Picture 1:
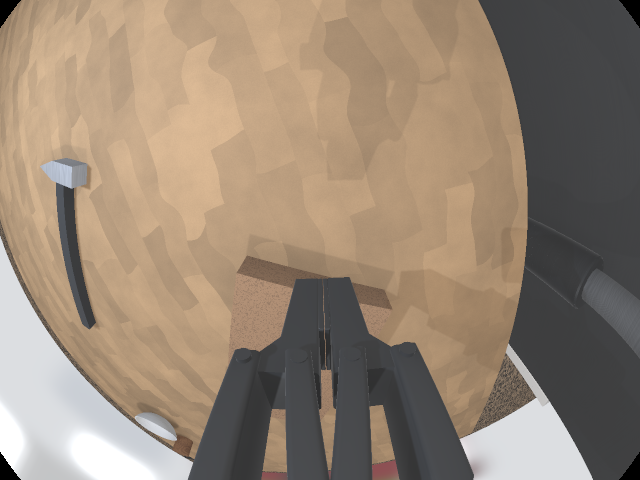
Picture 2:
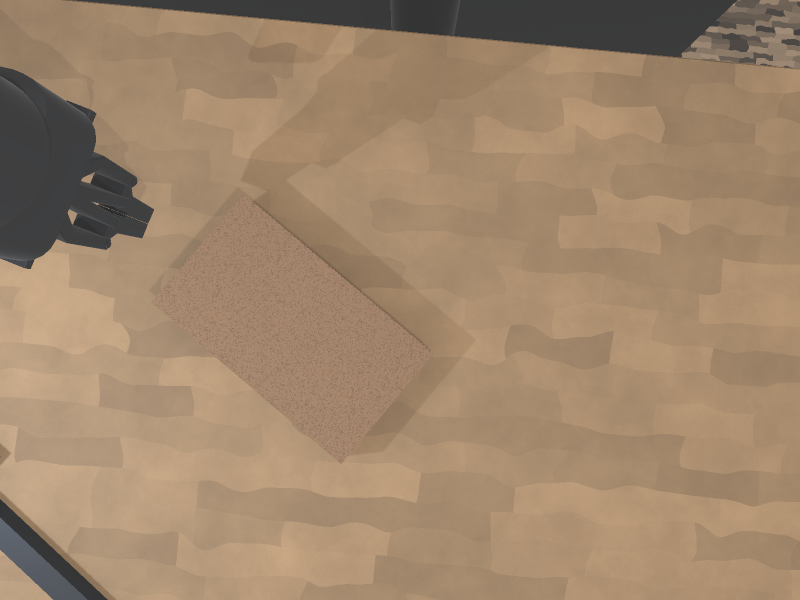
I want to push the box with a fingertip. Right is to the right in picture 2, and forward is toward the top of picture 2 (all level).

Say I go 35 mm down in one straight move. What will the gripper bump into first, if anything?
Nothing
